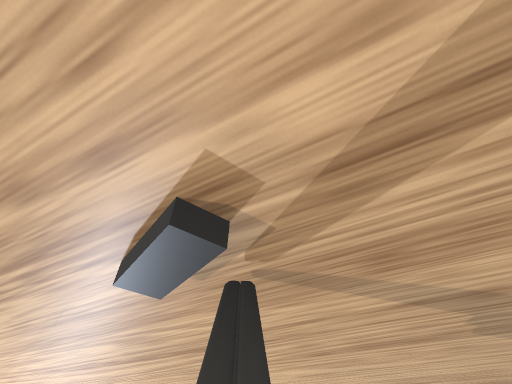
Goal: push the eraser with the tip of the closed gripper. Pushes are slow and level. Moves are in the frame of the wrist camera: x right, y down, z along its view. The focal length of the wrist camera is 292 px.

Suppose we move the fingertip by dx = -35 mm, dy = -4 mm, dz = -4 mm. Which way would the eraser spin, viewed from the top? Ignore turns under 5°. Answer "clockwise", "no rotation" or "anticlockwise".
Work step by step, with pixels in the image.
The push goes from (240, 284) to (154, 276).
In the image, it goes mostly left.
The center of mass is at (167, 255).
The push's line passes below the center of mass.
Pushing left, below the center of mass, turns it clockwise.
Answer: clockwise
